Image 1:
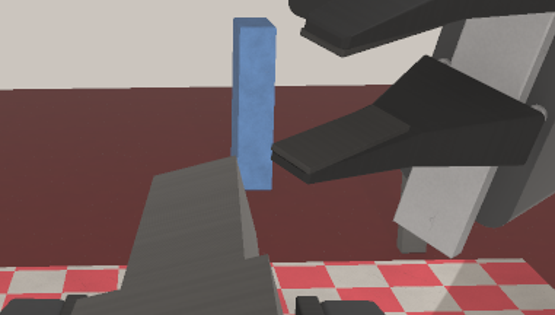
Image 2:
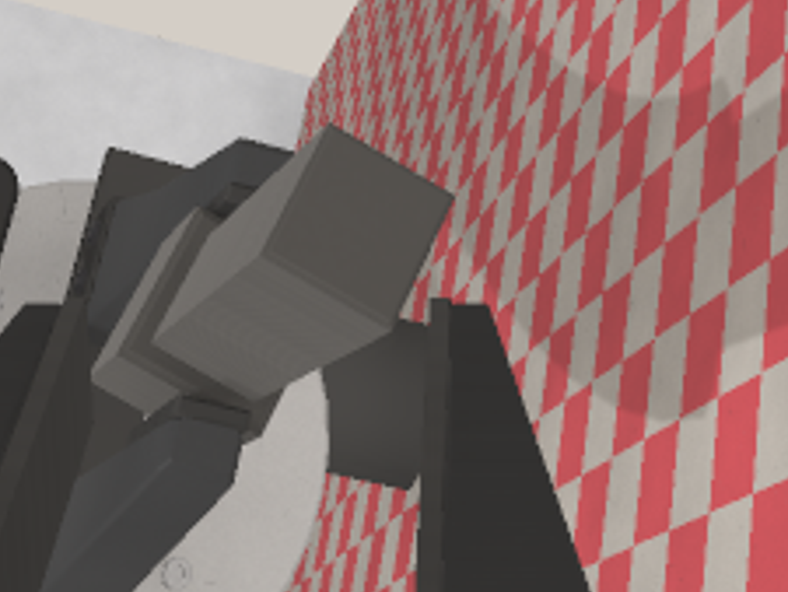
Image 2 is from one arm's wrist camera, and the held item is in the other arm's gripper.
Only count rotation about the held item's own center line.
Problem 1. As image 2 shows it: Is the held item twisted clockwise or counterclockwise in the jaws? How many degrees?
Clockwise, 15°
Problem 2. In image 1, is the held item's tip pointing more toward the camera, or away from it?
Away
